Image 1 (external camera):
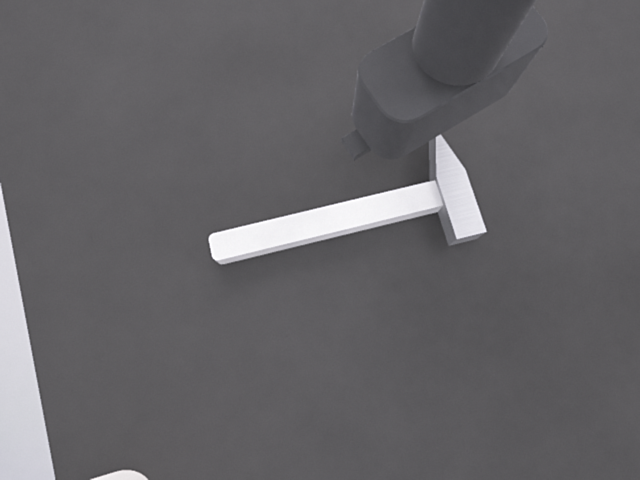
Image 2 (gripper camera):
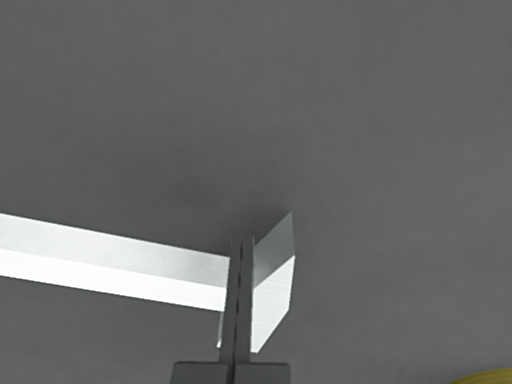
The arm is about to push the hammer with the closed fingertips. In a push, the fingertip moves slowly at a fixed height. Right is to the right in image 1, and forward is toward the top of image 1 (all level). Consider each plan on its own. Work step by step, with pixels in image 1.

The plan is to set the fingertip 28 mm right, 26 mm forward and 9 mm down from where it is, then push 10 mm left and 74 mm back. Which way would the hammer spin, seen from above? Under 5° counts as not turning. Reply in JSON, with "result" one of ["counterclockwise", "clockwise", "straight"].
Center of mass: (438, 198)
Path: (444, 116) to (437, 202)
The line of the push goes through the center of mass.
The fingertip meets that side 52° from head-on, so it slides along it, and the force ends up right of the center of mass.
That turns it counterclockwise.
Answer: {"result": "counterclockwise"}

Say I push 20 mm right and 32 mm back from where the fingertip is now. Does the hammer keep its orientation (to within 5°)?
Center of mass: (438, 198)
Path: (413, 141) to (441, 179)
Looking along the push, its line passes 8 mm left of the center of mass.
Pushing on the left turns it clockwise.
Answer: No

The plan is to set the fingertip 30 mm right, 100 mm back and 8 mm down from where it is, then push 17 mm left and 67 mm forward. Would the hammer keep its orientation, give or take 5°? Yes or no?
Center of mass: (438, 198)
Path: (457, 267) to (430, 183)
Looking along the push, its line passes 2 mm left of the center of mass.
That leaves almost no lever to turn it.
Answer: Yes
